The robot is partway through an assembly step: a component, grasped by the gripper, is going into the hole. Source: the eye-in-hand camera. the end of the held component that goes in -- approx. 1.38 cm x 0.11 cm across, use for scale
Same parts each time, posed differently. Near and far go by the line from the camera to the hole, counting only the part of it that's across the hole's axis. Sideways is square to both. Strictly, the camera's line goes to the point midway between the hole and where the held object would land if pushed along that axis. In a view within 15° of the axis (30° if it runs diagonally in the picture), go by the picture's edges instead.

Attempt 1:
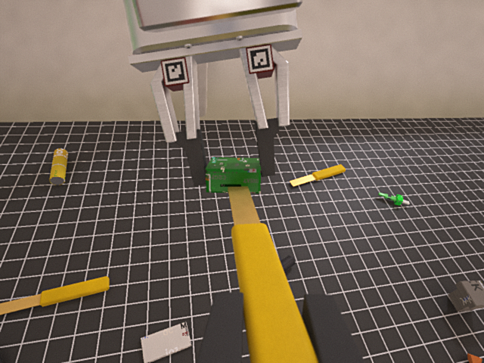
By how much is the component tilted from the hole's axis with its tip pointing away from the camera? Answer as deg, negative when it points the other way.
-3
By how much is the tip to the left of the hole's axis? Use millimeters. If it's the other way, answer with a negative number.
-5.0
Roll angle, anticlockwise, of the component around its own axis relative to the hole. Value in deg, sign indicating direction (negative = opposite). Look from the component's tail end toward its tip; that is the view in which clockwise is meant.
0

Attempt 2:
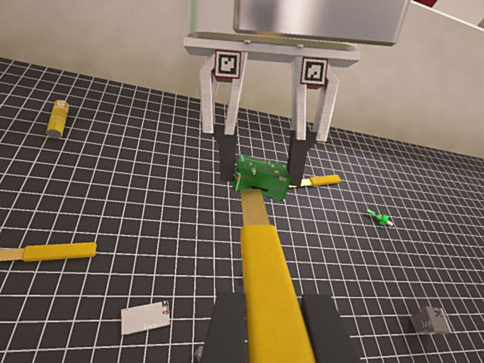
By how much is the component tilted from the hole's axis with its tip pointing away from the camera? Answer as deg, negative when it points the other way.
-1
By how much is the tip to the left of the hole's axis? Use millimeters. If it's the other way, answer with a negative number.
+5.2
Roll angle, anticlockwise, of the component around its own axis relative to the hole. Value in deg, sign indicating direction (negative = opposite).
+12

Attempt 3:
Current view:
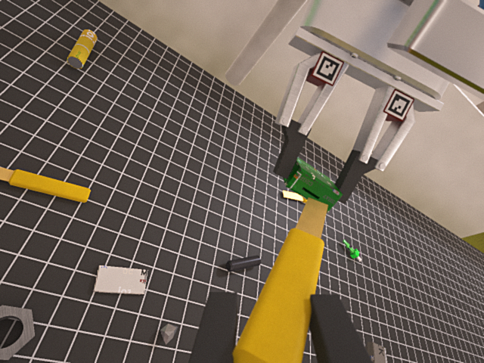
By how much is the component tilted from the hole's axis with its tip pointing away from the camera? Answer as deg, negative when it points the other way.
+12
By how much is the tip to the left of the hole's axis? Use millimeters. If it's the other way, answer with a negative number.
-1.7
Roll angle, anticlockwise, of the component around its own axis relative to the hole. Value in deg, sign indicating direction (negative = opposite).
+18

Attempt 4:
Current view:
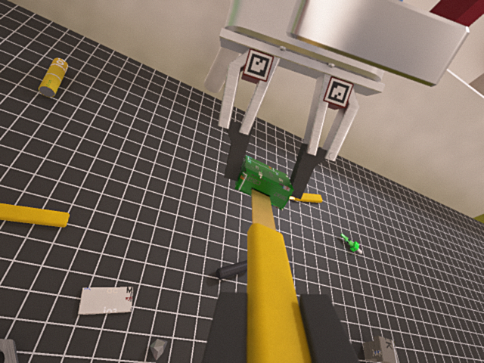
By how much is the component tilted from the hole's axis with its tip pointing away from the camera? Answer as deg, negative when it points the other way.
0
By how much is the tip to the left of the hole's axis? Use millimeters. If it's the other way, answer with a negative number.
+0.2
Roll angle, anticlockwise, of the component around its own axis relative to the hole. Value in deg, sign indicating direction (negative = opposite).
0

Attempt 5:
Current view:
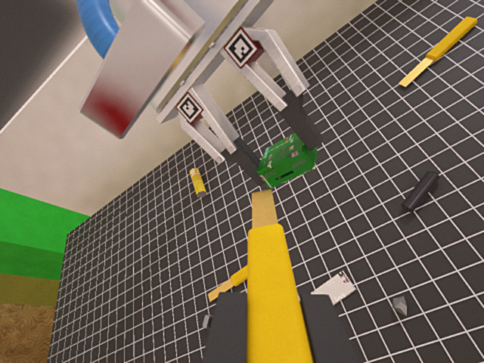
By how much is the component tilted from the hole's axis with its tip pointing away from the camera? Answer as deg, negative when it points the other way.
+18
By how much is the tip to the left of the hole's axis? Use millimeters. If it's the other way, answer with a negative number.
+11.6
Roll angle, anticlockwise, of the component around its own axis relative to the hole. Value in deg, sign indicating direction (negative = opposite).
-23

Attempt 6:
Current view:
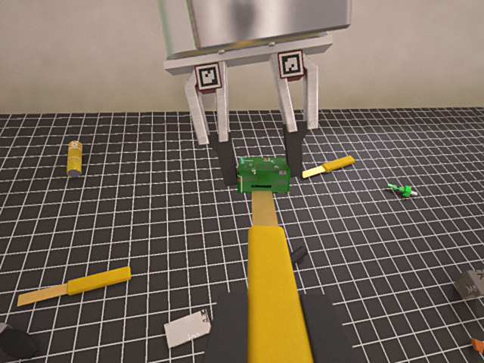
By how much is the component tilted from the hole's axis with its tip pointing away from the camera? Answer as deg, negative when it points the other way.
0
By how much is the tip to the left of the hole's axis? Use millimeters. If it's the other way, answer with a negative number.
0.0
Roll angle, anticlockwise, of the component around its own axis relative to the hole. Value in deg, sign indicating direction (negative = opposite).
0

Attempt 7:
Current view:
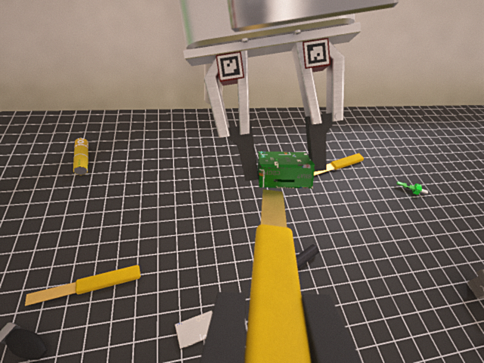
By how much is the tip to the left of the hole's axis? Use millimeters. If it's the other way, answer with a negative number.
+9.3
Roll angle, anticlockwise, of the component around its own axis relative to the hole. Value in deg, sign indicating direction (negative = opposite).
-5

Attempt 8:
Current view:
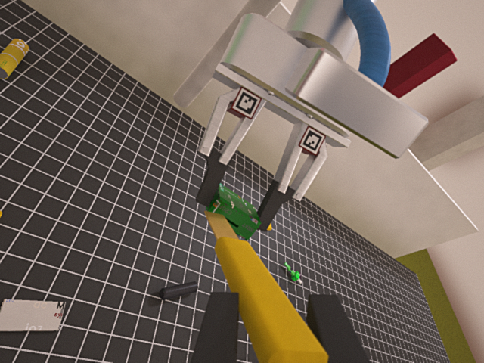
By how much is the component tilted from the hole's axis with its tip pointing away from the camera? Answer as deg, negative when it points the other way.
+4
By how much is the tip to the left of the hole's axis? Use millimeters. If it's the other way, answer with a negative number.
+10.9
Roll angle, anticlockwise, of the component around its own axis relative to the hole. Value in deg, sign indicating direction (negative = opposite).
+18
